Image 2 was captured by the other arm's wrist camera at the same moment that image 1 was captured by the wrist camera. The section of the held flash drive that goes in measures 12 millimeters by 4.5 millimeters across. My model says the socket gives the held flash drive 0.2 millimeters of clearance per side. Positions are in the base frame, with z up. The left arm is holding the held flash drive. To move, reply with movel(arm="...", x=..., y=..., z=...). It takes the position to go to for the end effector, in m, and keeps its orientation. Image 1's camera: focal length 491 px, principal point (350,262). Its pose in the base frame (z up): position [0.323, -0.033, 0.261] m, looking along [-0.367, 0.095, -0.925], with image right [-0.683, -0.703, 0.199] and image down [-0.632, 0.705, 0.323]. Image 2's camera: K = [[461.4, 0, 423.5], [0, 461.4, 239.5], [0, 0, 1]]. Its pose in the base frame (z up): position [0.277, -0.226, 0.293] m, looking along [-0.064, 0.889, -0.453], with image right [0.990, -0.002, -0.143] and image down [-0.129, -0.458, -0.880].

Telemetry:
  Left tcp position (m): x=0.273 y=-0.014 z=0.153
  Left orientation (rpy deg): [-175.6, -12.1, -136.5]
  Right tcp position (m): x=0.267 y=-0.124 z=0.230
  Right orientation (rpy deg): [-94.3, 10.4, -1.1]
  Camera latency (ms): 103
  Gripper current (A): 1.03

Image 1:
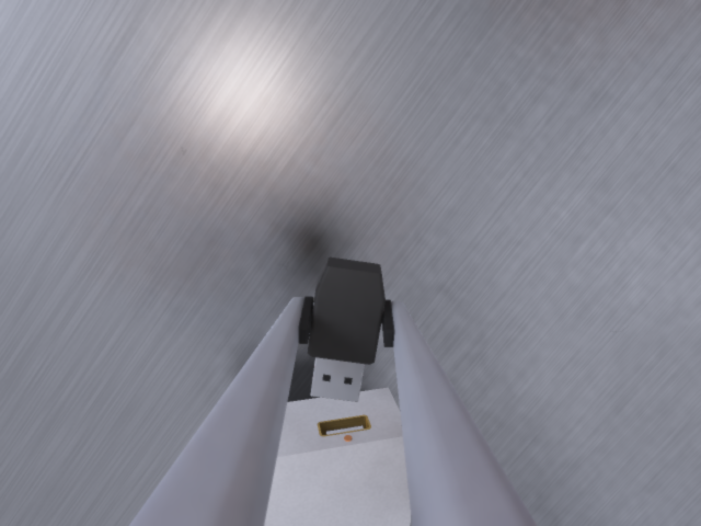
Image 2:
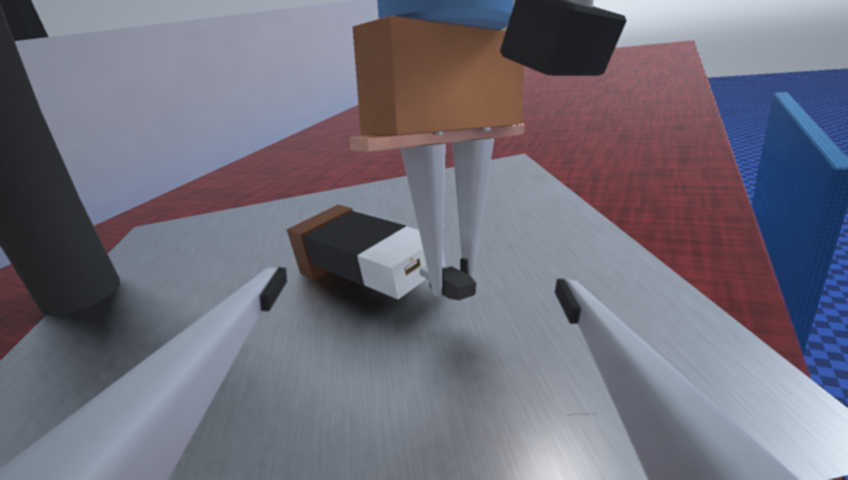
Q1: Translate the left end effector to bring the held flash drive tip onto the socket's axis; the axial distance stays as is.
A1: movel(arm="left", x=0.272, y=-0.016, z=0.153)

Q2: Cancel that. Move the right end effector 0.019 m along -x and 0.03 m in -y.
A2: movel(arm="right", x=0.248, y=-0.154, z=0.230)
